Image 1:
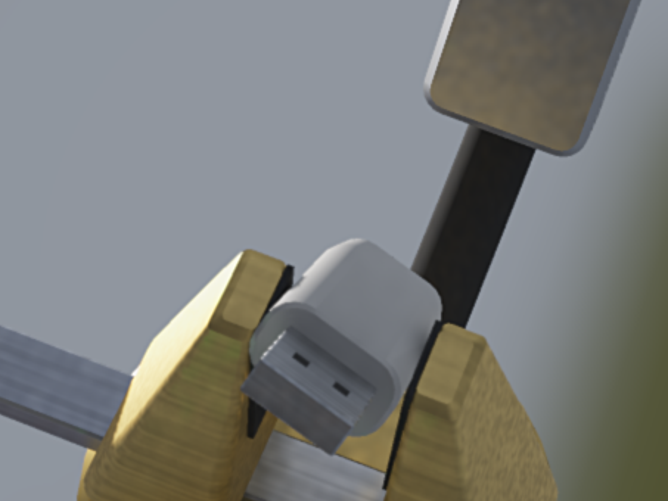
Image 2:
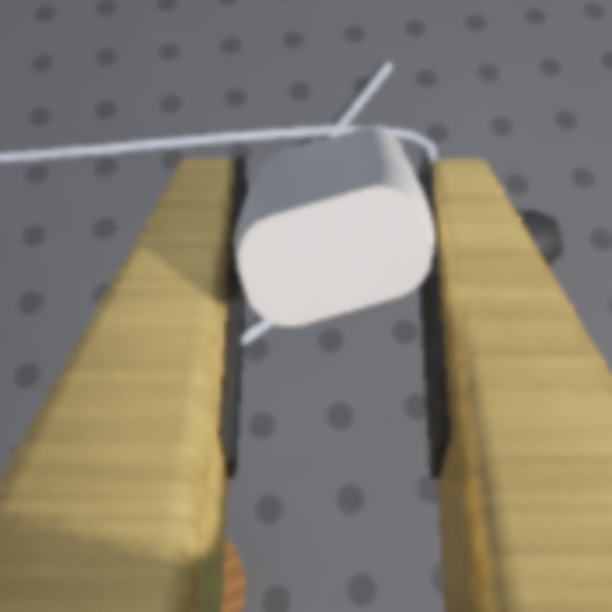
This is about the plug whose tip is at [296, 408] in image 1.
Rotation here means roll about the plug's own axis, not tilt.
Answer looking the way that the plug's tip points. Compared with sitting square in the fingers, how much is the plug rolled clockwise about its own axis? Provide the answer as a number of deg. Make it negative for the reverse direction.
-17
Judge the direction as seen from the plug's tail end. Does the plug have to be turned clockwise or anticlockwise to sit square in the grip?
clockwise
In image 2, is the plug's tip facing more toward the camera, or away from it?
away
